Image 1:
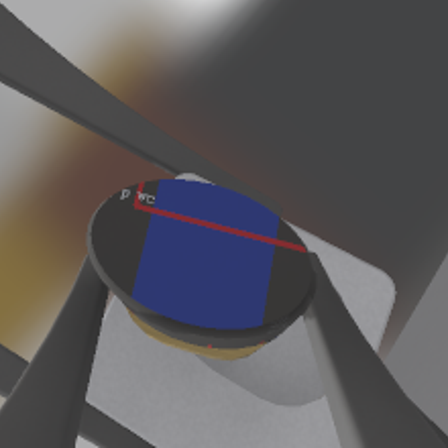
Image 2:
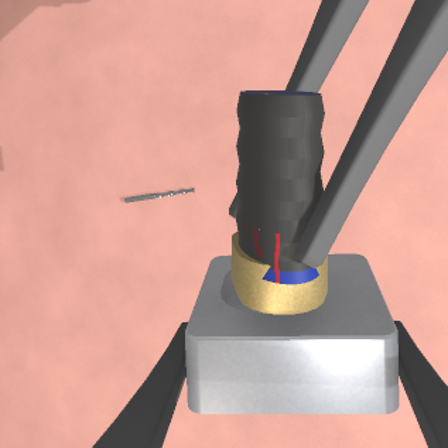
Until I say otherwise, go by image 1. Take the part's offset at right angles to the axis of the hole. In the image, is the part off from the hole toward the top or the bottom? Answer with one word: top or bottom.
top
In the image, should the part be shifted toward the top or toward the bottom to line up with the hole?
Toward the bottom
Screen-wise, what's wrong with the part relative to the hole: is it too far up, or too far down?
It's too far up on the screen.
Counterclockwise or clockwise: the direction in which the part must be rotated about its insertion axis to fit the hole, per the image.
clockwise
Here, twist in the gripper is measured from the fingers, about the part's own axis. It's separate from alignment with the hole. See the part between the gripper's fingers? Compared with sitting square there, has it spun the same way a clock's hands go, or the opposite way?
It has spun the same way as a clock's hands, by 15°.
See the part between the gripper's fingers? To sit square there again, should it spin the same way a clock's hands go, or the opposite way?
It should spin the opposite way to a clock's hands, by 15°.
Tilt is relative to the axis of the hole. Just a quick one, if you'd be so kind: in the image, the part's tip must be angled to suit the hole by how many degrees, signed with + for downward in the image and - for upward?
+2°
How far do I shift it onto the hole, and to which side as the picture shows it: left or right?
11.0 mm to the right
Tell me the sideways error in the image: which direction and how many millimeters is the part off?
Left, 11.0 mm
